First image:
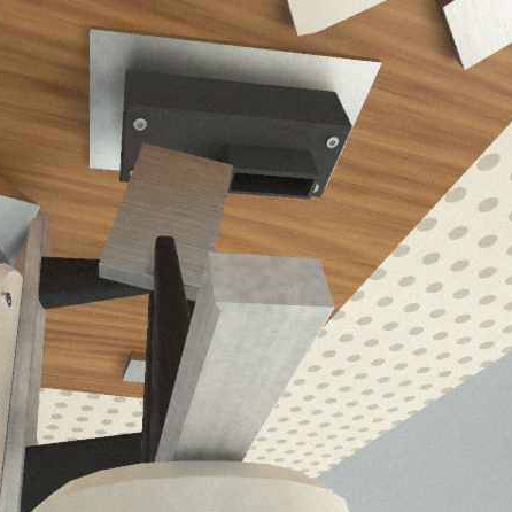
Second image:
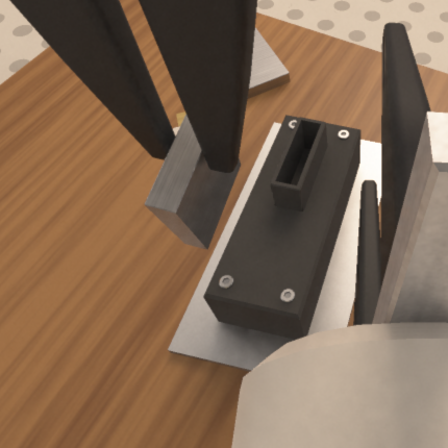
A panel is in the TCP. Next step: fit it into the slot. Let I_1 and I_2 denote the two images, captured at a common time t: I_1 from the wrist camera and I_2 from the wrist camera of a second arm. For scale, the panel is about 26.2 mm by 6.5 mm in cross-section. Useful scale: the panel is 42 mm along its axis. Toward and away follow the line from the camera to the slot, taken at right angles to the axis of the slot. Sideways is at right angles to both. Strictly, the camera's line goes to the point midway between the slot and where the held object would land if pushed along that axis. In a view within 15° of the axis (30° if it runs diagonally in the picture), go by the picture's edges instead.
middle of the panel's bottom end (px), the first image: [186, 161]
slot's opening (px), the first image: [272, 184]
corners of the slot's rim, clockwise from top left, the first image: [234, 172], [314, 179], [307, 196], [229, 190]
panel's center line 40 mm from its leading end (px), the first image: [153, 276]
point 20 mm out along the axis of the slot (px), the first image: [283, 226]
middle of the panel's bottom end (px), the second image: [214, 202]
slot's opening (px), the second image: [299, 151]
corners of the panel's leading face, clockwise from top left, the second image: [219, 159], [241, 165], [207, 250], [184, 243]
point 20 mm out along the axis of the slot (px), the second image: [293, 112]
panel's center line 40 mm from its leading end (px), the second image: [187, 154]
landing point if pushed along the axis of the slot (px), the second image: [221, 221]
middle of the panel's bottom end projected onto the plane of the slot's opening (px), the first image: [184, 139]
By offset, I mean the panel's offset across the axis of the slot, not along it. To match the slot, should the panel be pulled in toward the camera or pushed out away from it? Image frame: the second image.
Pushed out
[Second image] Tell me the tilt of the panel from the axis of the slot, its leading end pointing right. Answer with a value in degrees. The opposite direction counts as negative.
-1
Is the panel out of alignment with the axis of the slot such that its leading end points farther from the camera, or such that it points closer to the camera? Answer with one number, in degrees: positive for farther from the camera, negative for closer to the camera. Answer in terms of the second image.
17
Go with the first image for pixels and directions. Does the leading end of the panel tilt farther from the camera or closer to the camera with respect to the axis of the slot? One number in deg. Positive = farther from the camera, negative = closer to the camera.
-4
